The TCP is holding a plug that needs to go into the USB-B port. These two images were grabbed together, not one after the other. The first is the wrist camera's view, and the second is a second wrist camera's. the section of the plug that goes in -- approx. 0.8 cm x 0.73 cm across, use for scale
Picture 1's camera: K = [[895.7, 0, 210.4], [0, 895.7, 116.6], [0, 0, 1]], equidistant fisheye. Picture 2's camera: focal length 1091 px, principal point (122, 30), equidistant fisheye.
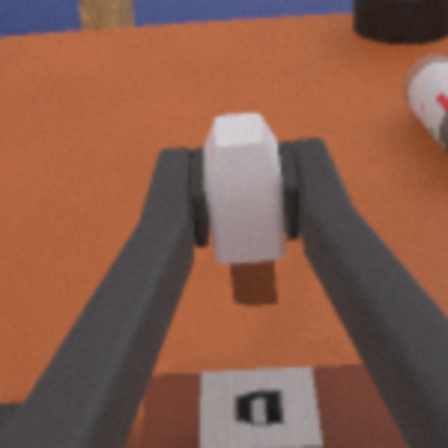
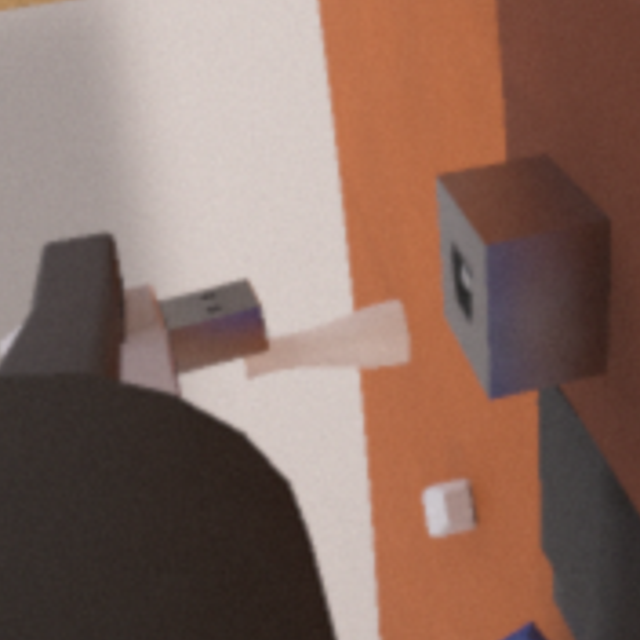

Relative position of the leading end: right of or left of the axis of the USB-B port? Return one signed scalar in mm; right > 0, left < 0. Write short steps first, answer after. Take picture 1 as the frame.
Leading end at (255, 291), USB-B port at (258, 407)
Gap along the axis ≈ 26.0 mm
Pushed straight in, it lands at (259, 403)
Its miss has a component of 0.5 px right
Scale that way ≈ 5.4 px/mm
Offset = 0.5 / 5.4 = 0.1 mm
=> 0.1
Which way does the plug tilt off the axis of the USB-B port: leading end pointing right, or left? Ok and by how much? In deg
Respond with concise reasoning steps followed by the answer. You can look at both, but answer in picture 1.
Leading end at (255, 291)
30 mm back along its center line: (239, 143)
If it were straight, that would be at (248, 131)
The difference has a component of 9.7 px left
At about 6.58 px/mm, that's 9.7 / 6.58 = 1.5 mm
Its rear end leans asin(1.5 / 30) = 3° that way, so its leading end points right
=> right, 3°
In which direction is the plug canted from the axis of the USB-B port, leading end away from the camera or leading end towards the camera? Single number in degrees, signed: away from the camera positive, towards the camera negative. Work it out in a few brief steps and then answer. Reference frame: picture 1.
If it were straight, the plug would be seen about 55° from end-on
It's seen about 48° from end-on
Its rear end leans 55 - 48 = 7° towards the camera, so its leading end points away from the camera
=> 7
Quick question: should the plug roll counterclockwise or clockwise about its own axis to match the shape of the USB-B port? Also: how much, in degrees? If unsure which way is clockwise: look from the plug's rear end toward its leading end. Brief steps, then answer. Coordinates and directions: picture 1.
Across its leading end, its midline runs from (233, 293) to (276, 289)
Matched to the USB-B port, that would run from (233, 293) to (276, 289)
So it's rolled about 0°
=> 0°
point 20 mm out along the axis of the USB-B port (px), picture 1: (255, 323)
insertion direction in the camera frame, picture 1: [0.06, 0.91, 0.41]
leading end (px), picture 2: (259, 316)
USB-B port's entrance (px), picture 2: (462, 284)
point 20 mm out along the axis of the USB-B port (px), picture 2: (308, 312)
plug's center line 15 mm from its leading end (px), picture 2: (144, 346)
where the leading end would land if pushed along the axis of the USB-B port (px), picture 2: (460, 279)
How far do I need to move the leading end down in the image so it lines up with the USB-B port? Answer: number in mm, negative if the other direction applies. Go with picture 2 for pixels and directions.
0.6
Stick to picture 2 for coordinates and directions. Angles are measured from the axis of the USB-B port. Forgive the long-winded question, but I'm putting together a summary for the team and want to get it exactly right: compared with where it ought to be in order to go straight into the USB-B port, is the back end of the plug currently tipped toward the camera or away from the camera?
Toward
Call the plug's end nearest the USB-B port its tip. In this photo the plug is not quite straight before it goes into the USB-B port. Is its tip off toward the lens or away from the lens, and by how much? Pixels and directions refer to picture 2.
Away from the lens, 4°
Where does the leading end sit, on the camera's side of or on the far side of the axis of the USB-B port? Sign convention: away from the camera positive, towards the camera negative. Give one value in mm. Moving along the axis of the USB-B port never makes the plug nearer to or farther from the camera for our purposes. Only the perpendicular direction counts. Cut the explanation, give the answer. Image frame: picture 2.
0.9
